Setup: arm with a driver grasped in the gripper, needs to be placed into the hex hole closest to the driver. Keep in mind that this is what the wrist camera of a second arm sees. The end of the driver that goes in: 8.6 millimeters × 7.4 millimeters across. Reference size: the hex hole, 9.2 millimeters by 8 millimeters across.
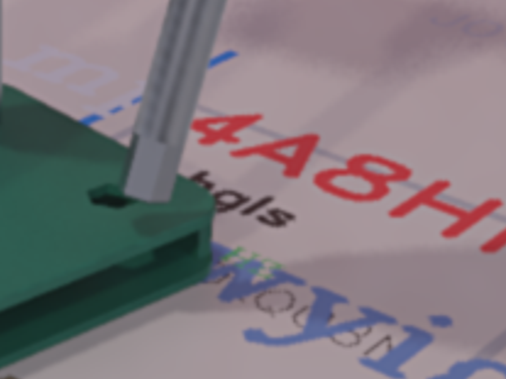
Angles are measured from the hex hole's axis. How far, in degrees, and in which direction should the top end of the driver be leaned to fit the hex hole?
13° to the left
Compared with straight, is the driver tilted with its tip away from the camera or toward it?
It's tilted with its tip toward the camera.
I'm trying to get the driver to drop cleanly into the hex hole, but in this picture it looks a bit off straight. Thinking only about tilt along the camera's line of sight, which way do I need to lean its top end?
Toward the camera
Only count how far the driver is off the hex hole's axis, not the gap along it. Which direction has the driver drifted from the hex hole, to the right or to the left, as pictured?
It has drifted to the right.
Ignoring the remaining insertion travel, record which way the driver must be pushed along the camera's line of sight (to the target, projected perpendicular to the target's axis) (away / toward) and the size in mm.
Away, 9 mm
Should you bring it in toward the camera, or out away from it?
Out away from it
